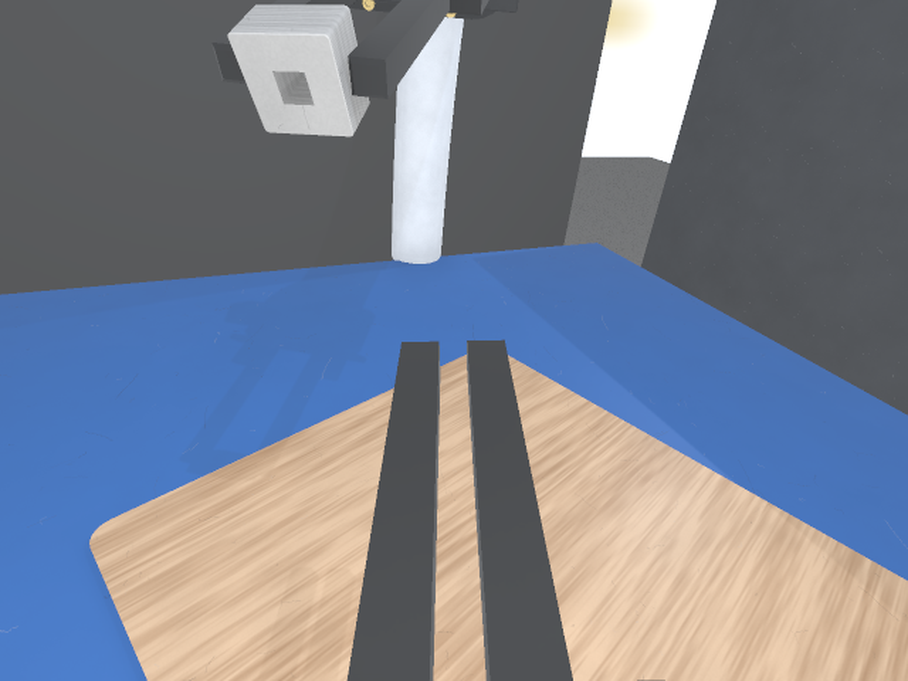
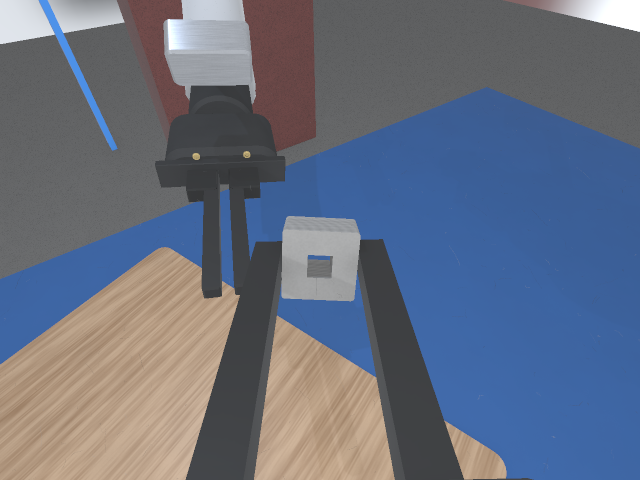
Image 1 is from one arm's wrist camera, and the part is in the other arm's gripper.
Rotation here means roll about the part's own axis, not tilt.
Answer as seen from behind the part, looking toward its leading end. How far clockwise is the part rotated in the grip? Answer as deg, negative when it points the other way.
4
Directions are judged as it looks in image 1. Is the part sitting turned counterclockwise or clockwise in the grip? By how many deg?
counterclockwise, 4°
